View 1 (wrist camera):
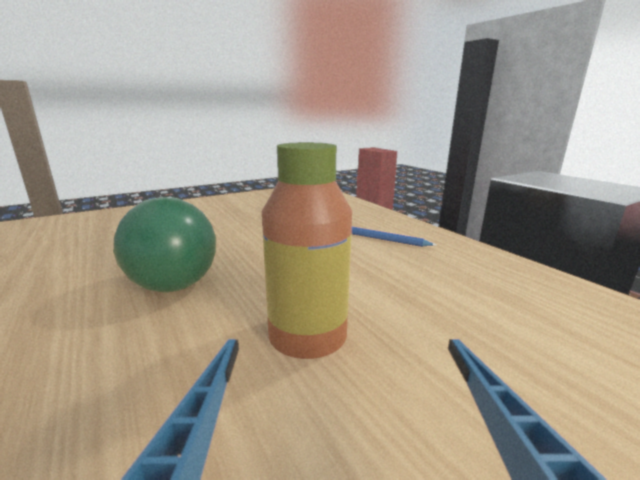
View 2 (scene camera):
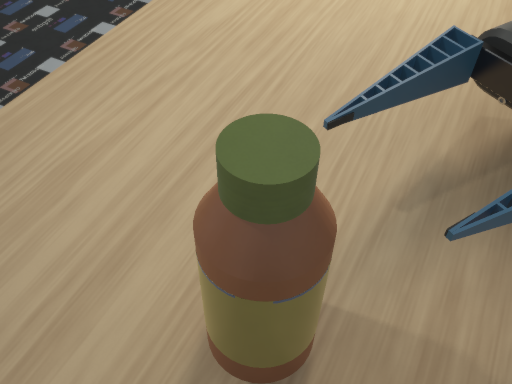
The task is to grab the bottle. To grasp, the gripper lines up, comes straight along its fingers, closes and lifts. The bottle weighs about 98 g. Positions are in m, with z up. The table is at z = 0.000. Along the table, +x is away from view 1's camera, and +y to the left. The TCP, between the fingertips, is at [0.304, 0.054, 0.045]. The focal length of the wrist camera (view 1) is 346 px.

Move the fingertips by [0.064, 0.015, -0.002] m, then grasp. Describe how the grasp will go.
It's held firmly, and lifts cleanly.
